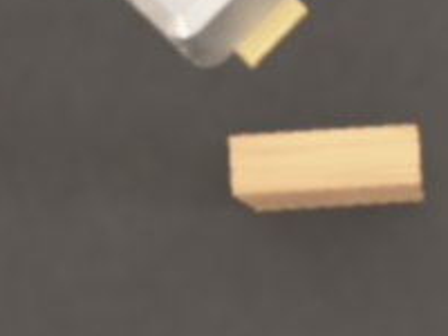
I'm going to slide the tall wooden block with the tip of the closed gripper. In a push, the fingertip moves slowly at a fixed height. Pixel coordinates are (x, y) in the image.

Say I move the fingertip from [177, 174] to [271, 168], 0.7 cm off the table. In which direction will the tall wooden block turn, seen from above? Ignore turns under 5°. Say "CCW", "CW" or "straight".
straight
